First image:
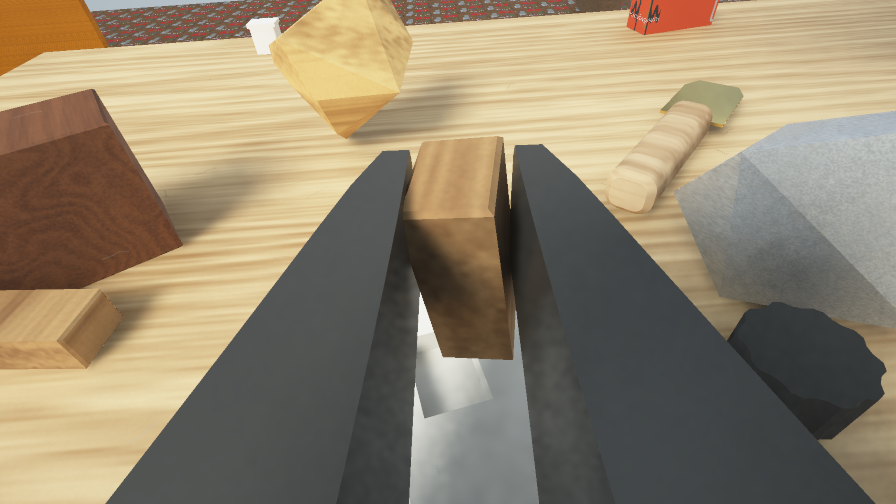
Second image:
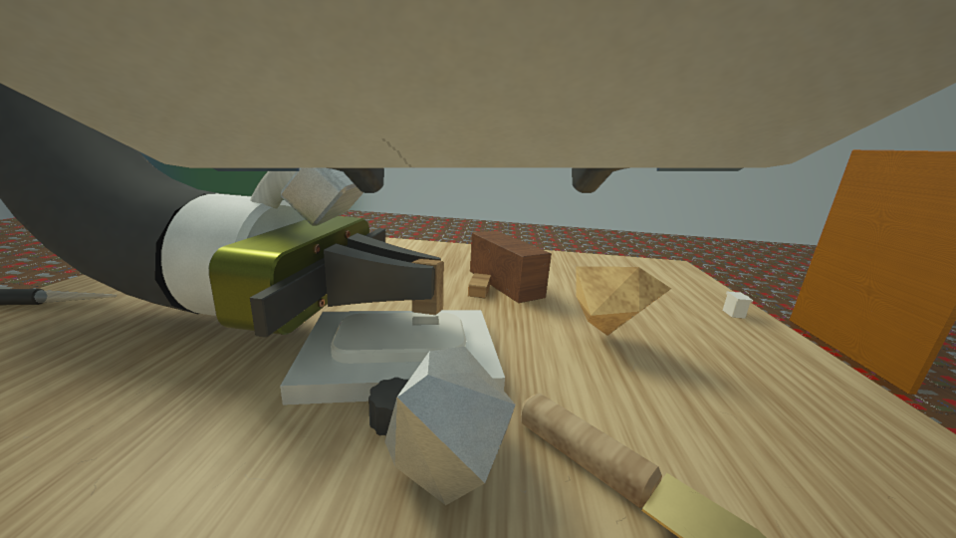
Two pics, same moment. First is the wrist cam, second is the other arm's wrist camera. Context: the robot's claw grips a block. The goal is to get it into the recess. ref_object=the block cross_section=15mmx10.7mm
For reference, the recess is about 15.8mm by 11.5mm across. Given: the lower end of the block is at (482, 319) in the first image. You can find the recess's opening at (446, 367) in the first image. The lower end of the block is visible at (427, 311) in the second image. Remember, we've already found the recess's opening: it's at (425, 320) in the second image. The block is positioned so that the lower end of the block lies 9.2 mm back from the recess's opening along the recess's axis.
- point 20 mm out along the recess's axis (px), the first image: (438, 288)
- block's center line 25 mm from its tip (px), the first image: (458, 200)
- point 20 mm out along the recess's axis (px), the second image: (426, 289)
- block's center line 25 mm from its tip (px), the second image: (427, 268)
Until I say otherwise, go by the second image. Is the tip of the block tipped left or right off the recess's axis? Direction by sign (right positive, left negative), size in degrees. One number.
1
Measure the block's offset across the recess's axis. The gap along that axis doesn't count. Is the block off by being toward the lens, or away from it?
Toward the lens, 7 mm.
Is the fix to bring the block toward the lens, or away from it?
Away from the lens, 7 mm.
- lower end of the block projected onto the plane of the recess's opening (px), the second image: (427, 325)
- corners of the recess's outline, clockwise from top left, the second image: (412, 316), (438, 316), (439, 324), (412, 325)
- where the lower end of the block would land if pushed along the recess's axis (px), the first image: (482, 352)
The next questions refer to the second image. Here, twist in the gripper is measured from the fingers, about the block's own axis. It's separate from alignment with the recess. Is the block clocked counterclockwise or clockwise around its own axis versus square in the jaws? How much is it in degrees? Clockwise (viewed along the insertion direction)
clockwise, 8°
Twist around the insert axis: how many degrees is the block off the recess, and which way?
25°, clockwise
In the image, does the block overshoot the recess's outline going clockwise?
Yes.
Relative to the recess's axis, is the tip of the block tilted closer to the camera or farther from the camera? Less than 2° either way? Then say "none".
closer
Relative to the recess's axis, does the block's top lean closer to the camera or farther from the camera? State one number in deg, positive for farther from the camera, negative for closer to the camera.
7
